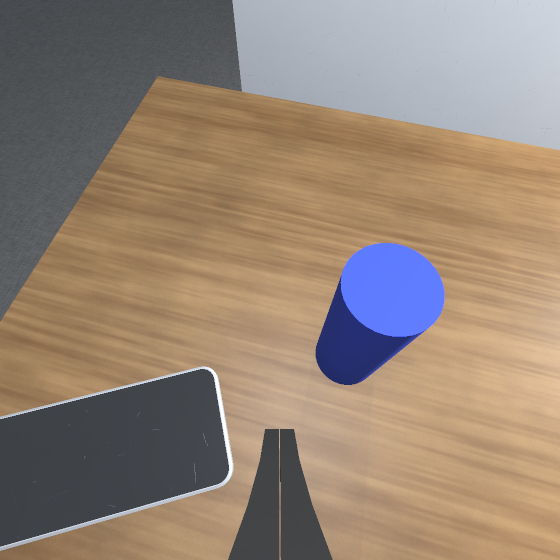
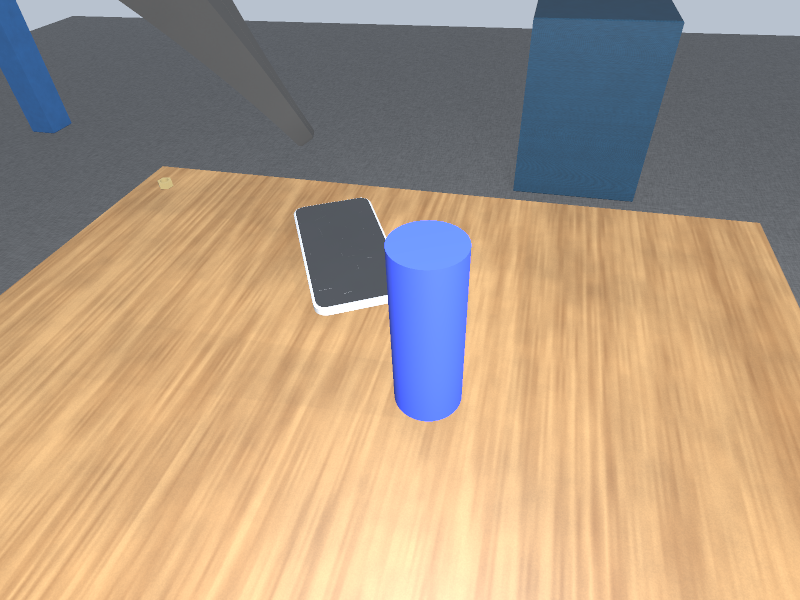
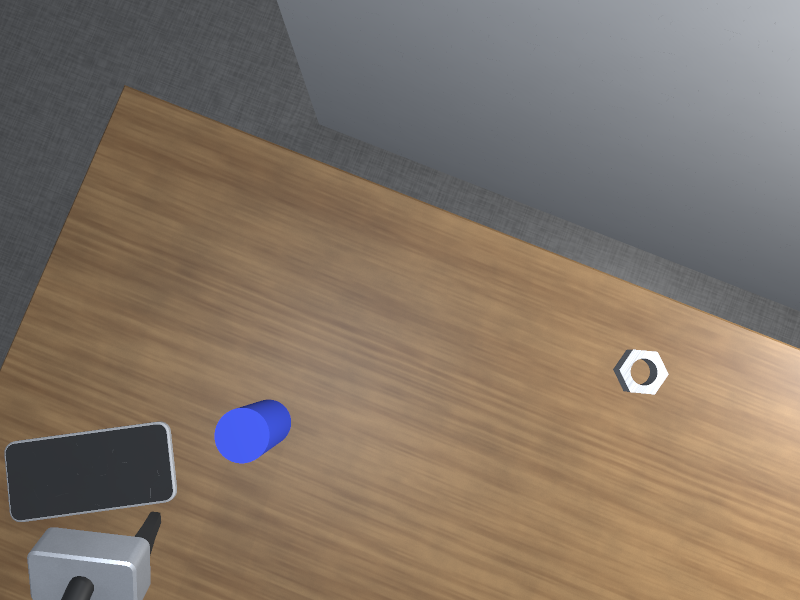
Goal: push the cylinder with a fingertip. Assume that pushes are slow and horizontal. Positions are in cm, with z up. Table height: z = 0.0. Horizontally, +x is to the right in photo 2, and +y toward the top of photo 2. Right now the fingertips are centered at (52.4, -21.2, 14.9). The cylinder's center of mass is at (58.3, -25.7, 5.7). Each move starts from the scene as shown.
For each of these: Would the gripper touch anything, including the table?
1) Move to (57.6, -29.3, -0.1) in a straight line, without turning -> Yes.
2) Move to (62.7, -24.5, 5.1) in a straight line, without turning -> Yes.
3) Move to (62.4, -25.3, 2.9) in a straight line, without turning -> Yes.
